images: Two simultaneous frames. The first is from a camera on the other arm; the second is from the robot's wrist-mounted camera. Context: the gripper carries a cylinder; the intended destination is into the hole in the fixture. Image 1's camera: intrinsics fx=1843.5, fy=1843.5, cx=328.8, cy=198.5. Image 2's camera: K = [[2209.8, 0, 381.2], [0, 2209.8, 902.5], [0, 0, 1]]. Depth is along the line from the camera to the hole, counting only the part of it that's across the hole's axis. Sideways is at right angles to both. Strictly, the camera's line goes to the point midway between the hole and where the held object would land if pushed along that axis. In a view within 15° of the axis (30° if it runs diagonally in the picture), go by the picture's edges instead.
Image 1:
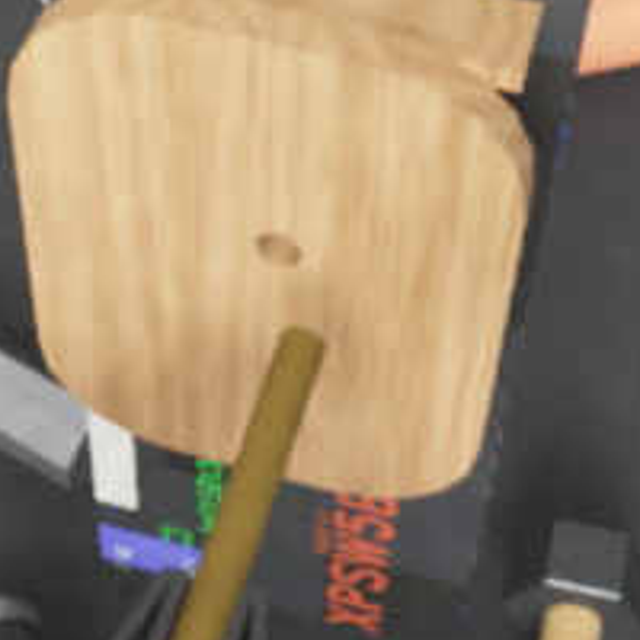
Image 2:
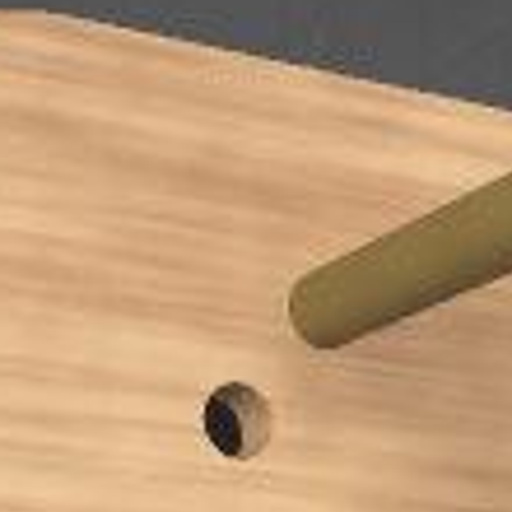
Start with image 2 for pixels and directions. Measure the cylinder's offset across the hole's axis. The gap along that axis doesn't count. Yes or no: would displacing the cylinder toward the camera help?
Yes
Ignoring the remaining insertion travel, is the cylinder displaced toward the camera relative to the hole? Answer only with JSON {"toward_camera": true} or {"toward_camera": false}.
{"toward_camera": false}
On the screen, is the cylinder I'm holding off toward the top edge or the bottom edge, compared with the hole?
top
